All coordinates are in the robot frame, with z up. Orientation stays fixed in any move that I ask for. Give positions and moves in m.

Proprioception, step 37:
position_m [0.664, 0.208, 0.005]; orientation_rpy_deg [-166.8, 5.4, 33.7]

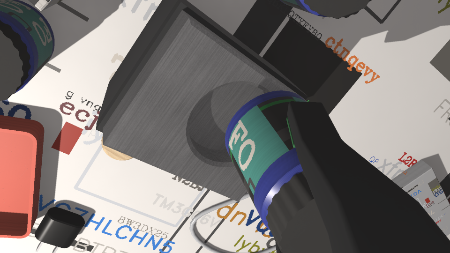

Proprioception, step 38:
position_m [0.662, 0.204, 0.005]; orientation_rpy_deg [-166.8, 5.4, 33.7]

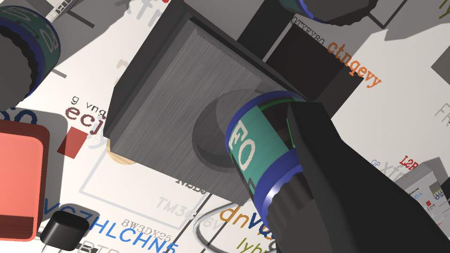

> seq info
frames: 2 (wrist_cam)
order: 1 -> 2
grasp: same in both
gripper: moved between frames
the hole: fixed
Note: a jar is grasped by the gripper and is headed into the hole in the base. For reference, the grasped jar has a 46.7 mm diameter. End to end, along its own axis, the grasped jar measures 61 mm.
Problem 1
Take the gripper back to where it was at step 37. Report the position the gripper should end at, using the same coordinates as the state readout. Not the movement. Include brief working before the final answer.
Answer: Now at [0.662, 0.204, 0.005]
Move by [0.002, 0.004, 0.000]
x: 0.662 + 0.002 = 0.664
y: 0.204 + 0.004 = 0.208
z: 0.005 + 0.000 = 0.005
Answer: [0.664, 0.208, 0.005]
